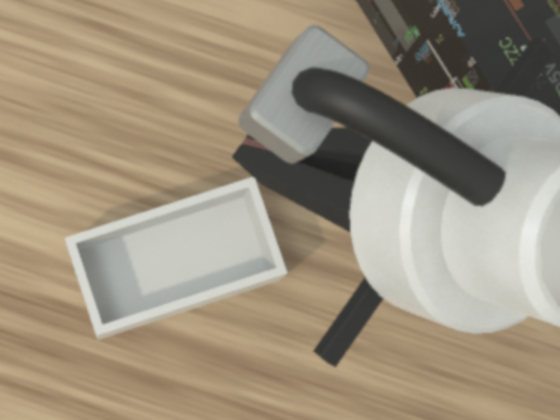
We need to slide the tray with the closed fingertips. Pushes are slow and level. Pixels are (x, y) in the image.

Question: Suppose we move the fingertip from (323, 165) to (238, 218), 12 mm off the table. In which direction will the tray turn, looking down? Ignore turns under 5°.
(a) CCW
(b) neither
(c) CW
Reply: b
